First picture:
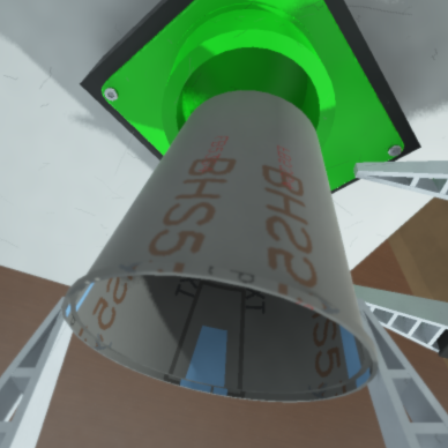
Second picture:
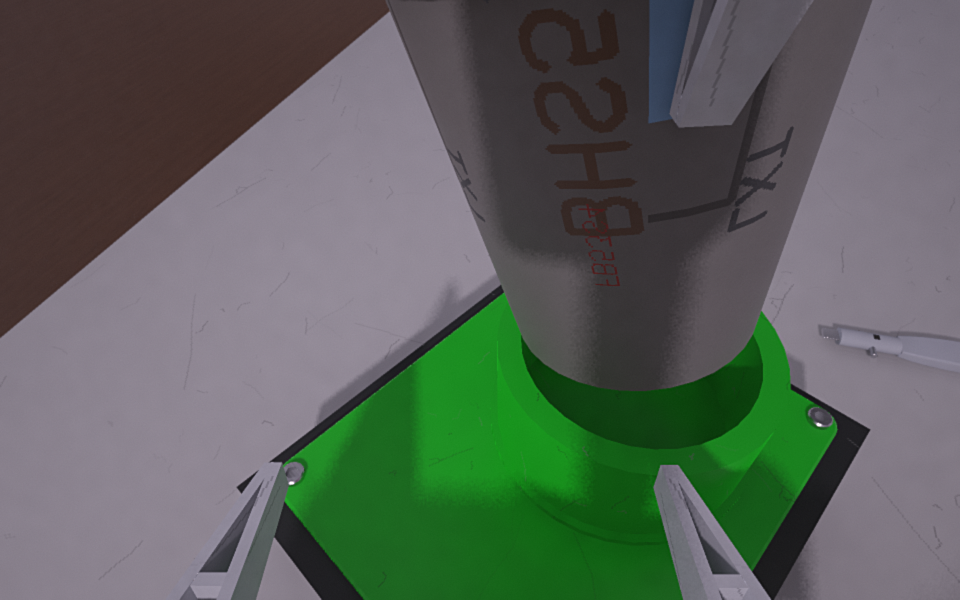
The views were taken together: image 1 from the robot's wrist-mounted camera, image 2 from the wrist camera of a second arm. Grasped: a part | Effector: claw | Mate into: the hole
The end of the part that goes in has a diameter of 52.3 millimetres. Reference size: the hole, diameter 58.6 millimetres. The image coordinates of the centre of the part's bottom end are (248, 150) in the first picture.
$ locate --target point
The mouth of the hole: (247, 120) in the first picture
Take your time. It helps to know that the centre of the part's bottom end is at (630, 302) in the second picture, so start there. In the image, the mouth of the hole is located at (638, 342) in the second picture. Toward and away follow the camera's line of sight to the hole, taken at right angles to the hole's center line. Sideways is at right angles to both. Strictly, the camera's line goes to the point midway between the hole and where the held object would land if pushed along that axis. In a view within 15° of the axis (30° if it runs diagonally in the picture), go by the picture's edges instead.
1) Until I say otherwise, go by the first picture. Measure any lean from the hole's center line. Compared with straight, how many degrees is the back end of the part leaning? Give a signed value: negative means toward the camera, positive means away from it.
+8°
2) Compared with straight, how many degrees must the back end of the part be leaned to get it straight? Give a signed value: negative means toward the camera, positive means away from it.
-8°
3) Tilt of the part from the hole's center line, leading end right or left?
right
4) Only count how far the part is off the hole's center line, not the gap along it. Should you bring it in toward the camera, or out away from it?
In toward the camera
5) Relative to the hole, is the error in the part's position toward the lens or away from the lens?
Away from the lens
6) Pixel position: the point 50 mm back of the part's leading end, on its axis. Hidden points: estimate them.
(228, 260)
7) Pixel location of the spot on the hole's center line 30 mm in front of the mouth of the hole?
(250, 160)
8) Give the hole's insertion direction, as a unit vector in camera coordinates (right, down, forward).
[0.03, -0.62, 0.79]
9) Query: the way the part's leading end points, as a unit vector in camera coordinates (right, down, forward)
[0.17, -0.72, 0.67]
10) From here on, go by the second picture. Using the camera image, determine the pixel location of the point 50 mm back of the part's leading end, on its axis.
(621, 85)
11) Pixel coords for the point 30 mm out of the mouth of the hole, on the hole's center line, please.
(663, 253)
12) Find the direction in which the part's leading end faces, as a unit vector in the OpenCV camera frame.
[0.20, 0.76, 0.62]
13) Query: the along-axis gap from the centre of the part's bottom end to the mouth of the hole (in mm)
16 mm
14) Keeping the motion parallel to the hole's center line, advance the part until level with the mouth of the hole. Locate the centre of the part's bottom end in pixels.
(620, 345)
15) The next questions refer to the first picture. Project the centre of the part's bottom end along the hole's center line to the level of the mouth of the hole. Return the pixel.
(247, 130)
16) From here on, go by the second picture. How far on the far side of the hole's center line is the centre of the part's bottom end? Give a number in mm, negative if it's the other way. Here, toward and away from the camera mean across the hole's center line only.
-2
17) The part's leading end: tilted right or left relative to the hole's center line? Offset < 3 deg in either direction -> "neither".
right
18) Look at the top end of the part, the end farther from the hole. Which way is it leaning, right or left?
Left
